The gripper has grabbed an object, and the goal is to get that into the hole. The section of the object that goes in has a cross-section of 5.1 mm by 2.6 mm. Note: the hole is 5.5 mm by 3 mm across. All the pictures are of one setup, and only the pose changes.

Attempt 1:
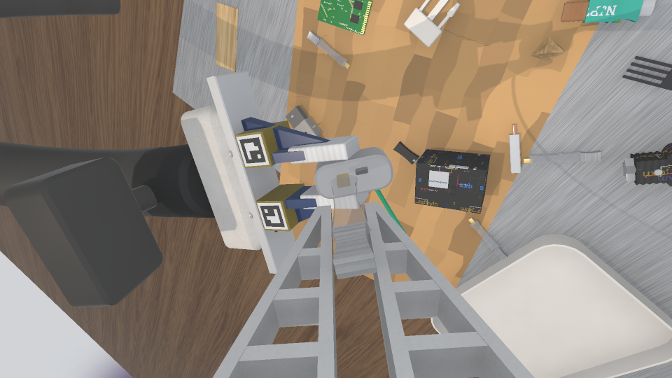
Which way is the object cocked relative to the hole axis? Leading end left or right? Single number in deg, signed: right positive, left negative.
0

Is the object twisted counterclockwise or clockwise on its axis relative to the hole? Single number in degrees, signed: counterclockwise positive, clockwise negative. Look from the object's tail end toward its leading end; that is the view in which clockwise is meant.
0
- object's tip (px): (342, 176)
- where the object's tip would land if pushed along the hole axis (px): (342, 173)
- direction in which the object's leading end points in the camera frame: [-0.03, -0.35, 0.94]

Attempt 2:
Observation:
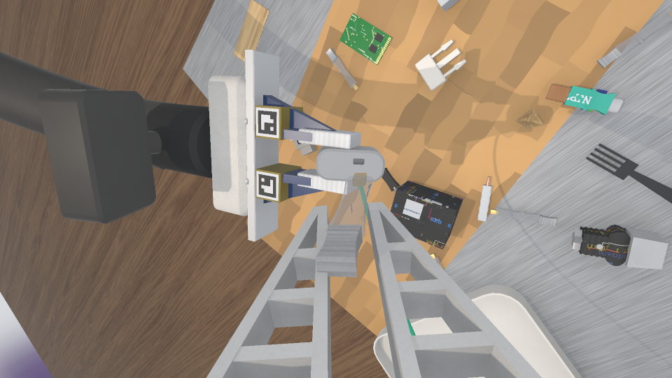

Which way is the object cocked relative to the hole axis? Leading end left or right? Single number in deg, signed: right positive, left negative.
10

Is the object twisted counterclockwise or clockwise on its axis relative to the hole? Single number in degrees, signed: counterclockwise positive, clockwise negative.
7
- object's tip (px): (360, 175)
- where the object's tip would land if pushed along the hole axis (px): (355, 162)
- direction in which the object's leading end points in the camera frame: [0.16, -0.36, 0.92]

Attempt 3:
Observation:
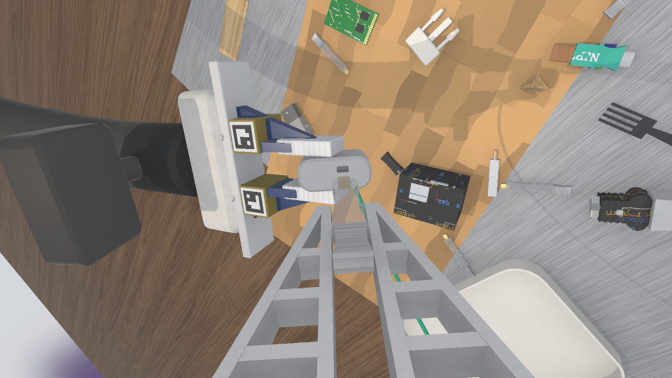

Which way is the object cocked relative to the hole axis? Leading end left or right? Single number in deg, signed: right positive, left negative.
0

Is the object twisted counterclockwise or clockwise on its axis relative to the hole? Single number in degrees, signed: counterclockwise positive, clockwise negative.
0
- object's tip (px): (343, 179)
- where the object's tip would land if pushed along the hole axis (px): (342, 169)
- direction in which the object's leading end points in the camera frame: [-0.01, -0.32, 0.95]

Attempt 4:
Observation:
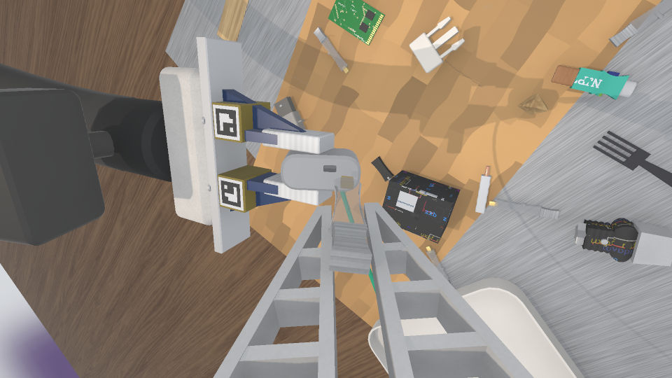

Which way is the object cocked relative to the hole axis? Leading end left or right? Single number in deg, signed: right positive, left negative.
2

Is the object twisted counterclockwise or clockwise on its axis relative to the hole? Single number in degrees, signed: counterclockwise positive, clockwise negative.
-4
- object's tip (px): (346, 179)
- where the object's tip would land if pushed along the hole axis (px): (346, 176)
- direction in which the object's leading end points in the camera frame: [0.02, -0.32, 0.95]

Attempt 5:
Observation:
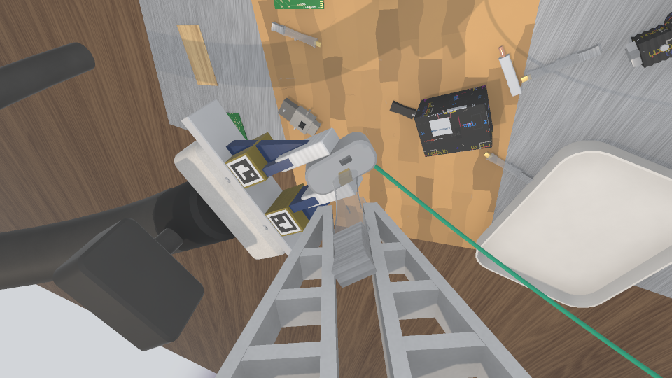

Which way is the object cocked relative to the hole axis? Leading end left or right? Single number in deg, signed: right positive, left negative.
3

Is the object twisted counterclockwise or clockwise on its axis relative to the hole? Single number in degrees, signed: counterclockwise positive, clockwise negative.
-1
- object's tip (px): (344, 172)
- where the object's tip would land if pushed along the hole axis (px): (342, 162)
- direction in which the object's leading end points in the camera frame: [-0.01, -0.40, 0.92]

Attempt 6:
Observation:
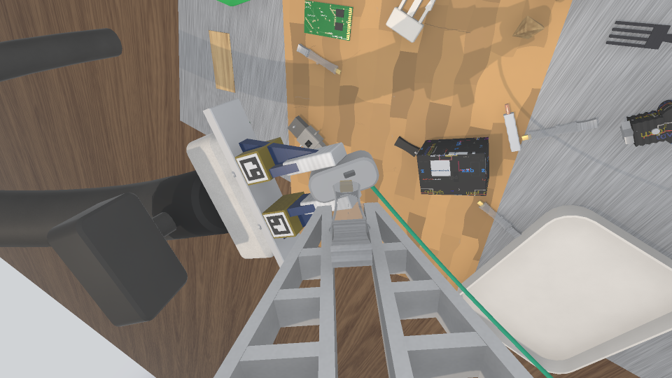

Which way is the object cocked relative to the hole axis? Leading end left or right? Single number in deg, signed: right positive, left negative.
1

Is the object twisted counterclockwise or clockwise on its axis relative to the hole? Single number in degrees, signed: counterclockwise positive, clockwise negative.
-16
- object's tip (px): (346, 183)
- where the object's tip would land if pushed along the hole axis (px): (344, 170)
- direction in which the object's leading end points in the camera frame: [0.01, -0.27, 0.96]
